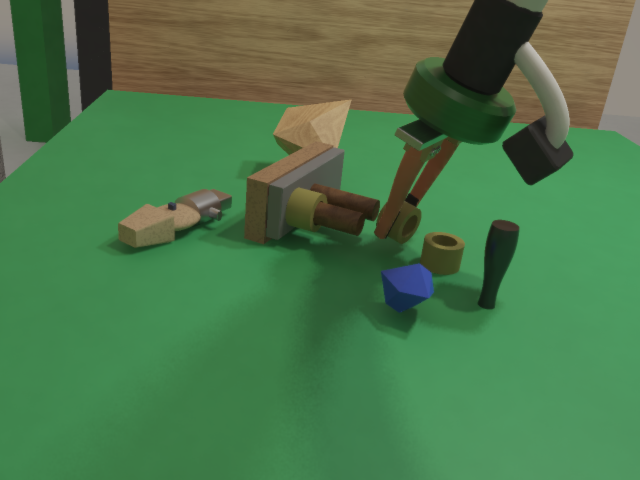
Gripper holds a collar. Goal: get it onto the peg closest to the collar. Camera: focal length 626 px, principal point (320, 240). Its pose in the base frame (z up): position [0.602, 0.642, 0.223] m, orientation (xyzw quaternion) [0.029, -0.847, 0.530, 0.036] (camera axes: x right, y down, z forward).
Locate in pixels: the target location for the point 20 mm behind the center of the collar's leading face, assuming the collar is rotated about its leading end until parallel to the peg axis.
(411, 220)
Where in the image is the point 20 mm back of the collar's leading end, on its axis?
(408, 225)
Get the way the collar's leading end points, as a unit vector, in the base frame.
[0.75, -0.64, 0.13]
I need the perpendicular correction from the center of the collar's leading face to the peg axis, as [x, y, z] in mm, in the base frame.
[-0.2, -0.5, 0.1]
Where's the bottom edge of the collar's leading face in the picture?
(379, 231)
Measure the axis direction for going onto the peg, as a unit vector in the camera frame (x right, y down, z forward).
[-0.90, -0.26, 0.35]
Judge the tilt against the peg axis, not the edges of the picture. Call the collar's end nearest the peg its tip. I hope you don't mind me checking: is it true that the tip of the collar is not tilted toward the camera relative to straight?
Yes
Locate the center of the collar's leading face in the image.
(388, 214)
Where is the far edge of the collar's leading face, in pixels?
(396, 217)
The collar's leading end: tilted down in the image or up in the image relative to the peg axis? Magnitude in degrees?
Up, 13°
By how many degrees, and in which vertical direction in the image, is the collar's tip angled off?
13° up
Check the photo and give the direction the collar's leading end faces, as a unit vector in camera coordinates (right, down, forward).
[-0.73, -0.46, 0.50]
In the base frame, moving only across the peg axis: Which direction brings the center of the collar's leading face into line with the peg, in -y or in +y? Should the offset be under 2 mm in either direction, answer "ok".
ok
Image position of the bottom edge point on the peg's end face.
(373, 221)
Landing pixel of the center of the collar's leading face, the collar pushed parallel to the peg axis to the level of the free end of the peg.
(375, 211)
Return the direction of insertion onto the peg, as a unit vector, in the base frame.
[0.91, -0.42, 0.00]
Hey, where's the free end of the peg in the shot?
(376, 210)
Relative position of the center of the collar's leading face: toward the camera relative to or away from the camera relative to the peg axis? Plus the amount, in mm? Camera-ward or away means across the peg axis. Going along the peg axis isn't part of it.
Unclear from this view: probably between 9.0 mm toward and 3.0 mm away. A closer look or another angle would help.
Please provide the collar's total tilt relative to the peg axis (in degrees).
17°
